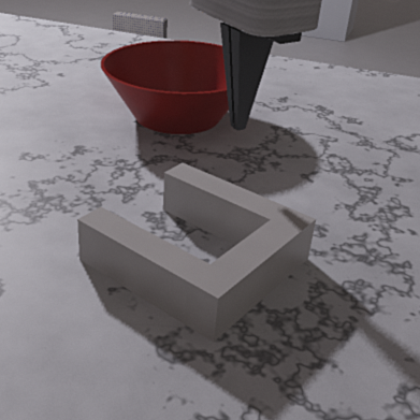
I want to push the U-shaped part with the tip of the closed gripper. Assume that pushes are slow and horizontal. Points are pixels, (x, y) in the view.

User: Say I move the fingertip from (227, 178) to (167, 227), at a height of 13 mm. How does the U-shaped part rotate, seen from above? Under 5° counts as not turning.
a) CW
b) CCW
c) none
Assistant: b
